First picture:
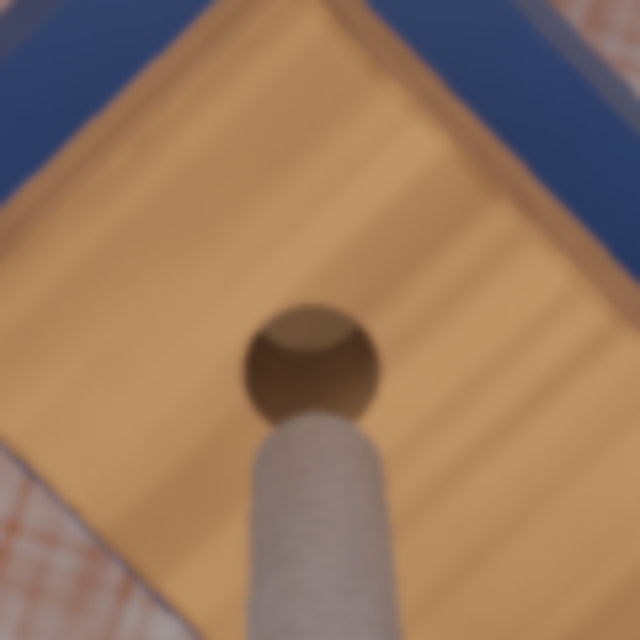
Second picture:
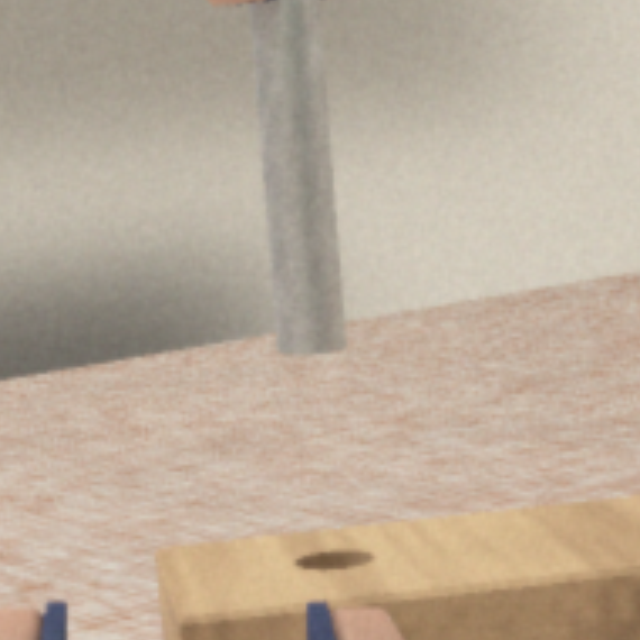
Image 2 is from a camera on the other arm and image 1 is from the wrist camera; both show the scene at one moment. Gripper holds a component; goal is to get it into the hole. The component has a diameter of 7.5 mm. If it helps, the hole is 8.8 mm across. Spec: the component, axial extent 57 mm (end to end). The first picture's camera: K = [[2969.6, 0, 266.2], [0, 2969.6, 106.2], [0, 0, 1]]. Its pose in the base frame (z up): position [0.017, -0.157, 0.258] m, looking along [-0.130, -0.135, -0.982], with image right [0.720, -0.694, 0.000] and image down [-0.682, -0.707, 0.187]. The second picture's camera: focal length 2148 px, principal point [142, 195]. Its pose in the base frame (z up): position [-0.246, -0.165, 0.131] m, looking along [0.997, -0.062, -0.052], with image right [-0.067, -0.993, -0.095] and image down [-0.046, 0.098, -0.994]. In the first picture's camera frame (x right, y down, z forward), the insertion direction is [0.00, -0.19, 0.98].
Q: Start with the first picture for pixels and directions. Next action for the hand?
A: It's lined up and straight, so push it straight in.
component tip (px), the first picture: [317, 478]
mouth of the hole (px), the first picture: [311, 371]
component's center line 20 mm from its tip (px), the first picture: [322, 612]
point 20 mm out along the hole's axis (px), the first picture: [316, 468]
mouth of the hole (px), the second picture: [334, 560]
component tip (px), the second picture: [311, 349]
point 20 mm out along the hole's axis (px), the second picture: [317, 377]
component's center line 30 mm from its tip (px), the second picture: [289, 72]
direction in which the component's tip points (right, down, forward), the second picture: [0.08, 0.99, 0.07]
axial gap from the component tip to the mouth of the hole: 23.1 mm
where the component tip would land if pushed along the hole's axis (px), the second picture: [331, 560]
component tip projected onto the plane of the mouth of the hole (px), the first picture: [311, 364]
